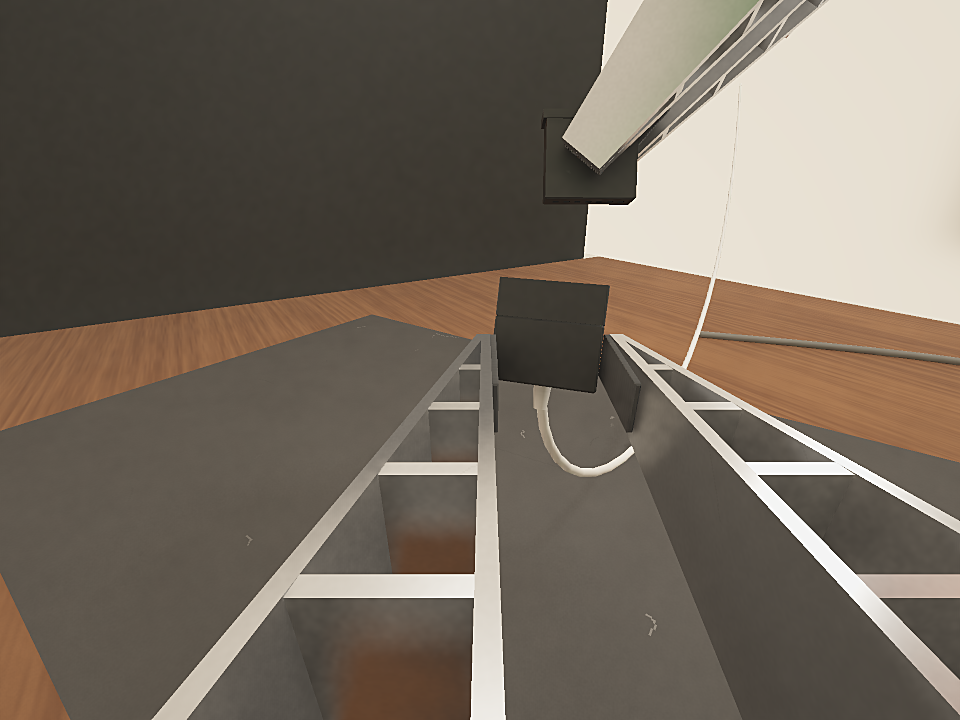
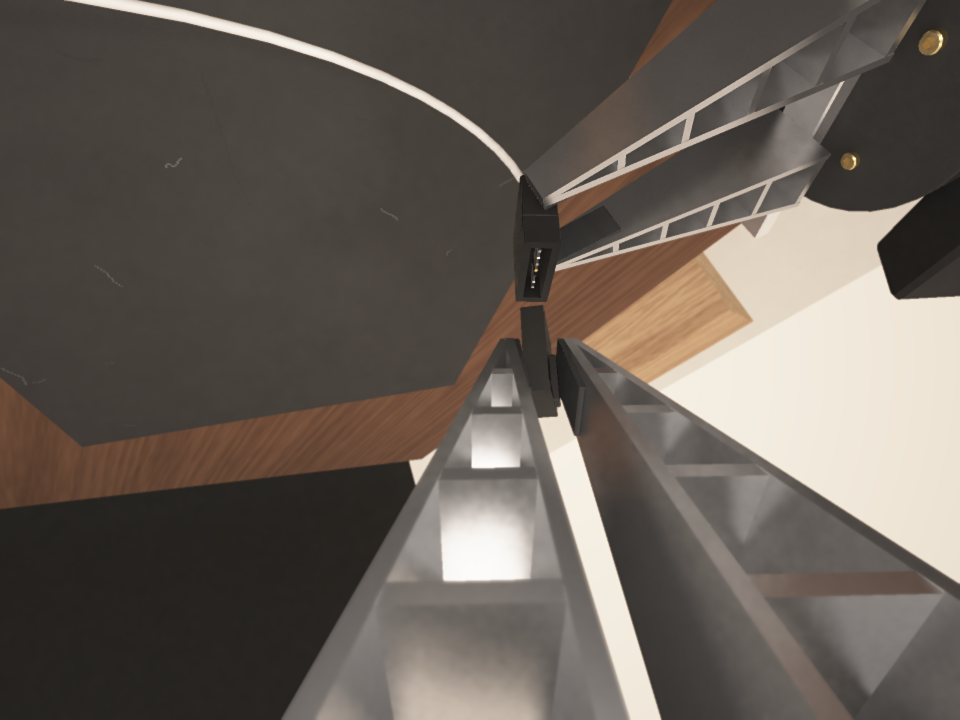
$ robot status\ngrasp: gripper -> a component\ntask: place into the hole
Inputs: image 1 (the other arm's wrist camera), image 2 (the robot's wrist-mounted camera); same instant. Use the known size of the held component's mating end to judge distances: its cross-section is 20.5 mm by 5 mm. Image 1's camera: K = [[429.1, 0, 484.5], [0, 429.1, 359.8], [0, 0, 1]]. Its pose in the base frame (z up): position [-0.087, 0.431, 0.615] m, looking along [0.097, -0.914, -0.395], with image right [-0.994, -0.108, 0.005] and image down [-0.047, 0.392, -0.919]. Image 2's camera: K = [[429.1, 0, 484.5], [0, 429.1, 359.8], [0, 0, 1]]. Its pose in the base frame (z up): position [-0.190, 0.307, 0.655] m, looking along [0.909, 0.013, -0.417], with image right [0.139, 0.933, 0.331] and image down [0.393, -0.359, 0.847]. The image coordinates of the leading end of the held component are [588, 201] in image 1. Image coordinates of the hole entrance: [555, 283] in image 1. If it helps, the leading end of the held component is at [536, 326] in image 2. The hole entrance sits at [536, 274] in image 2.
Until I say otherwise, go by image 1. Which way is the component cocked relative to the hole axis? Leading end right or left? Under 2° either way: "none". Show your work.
Leading end at [588, 201]
10 mm back along its center line: [589, 157]
If it were straight, that would be at [593, 157]
The difference has a component of 4.3 px left
At about 4.44 px/mm, that's 4.3 / 4.44 = 1.0 mm
Its back end leans asin(1.0 / 10) = 6° that way, so its leading end points right
Answer: right

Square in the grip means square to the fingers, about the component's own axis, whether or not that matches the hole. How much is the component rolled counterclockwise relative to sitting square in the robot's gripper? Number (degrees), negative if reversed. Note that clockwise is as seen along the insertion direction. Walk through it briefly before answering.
Across its leading end, its midline runs from [543, 201] to [632, 202]
Square in the fingers, that would run from [543, 204] to [634, 198]
So it's rolled about 14° counterclockwise
Answer: 14

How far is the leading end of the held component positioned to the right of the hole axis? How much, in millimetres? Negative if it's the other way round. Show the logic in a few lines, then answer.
Leading end at [588, 201], hole at [555, 283]
Gap along the axis ≈ 19.4 mm
Pushed straight in, it lands at [577, 285]
Its miss has a component of 22.8 px right
Scale that way ≈ 4.31 px/mm
Offset = 22.8 / 4.31 = 5.3 mm
Answer: 5.3

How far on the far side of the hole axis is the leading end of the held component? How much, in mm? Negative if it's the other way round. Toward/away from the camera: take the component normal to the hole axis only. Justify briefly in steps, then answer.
Image 1: leading end at [588, 201], hole at [555, 283]
Image 2: leading end at [536, 326], hole at [536, 274]
Let g be the gap along the axis, d the offset away from image 1's camera, and s the offset to the right in image 1
s ≈ 5.3 mm
In image 1 it looks 19.2 mm out along the axis: 0.99 g - 0.11 d = 19.2
In image 2 it looks -0.7 mm across the axis (right is positive): -1.0 d + 0.08 s = -0.7
Solving: g = 19.5 mm, d = 1.1 mm
Answer: 1.1

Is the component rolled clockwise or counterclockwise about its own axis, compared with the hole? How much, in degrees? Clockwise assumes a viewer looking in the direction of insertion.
14° counterclockwise

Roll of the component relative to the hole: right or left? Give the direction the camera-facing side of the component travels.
right
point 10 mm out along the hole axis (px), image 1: [560, 240]
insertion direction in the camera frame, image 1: [-0.11, 0.99, 0.08]
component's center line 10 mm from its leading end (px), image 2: [539, 365]
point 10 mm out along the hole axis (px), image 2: [538, 305]
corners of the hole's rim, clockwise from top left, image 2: [531, 248], [552, 248], [540, 297], [522, 297]
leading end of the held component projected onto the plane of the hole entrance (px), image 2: [532, 262]

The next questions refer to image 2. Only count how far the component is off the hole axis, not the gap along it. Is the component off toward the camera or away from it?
toward

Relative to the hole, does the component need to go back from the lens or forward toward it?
Back from the lens, 5.4 mm.
